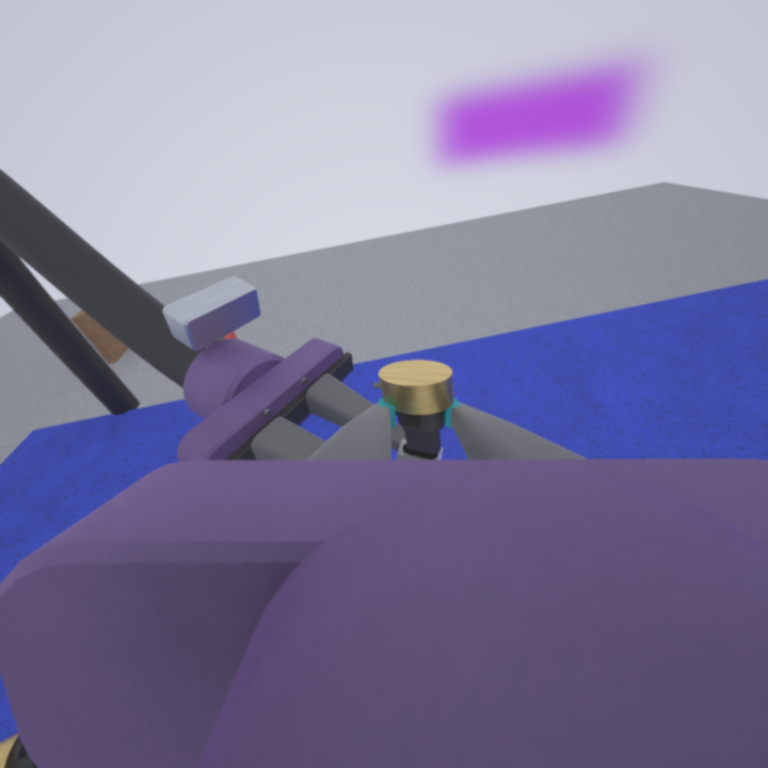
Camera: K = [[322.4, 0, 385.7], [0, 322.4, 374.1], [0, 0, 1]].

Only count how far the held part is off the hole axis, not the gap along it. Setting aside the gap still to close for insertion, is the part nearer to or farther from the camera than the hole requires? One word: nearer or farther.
nearer
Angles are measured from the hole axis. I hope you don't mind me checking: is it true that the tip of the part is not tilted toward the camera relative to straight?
No
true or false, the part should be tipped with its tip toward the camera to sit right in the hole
false
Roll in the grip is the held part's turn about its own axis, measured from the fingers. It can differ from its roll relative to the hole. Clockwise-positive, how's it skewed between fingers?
+25°
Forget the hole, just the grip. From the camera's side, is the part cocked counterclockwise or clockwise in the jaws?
clockwise
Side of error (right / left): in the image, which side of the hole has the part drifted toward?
Right
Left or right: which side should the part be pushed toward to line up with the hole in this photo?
left
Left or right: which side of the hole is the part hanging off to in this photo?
right
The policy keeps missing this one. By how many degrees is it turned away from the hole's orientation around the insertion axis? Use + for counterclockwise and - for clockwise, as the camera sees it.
-8°
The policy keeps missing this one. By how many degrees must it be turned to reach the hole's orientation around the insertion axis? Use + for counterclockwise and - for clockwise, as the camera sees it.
8°
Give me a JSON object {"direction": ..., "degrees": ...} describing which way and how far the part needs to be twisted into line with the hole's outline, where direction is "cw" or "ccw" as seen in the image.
{"direction": "ccw", "degrees": 8}
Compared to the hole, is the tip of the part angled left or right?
Right.
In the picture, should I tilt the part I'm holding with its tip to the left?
Yes
